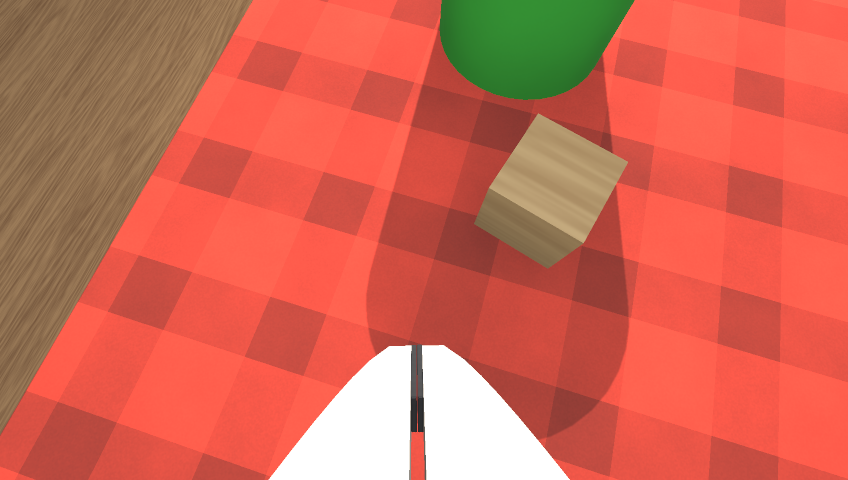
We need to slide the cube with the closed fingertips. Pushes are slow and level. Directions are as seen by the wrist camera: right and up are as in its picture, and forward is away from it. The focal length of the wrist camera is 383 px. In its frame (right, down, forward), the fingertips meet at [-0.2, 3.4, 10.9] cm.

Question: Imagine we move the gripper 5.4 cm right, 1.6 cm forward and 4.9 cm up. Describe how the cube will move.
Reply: It slides, and turns counterclockwise by about 45° (seen from above).

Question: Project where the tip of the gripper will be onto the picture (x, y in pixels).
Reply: [583, 195]
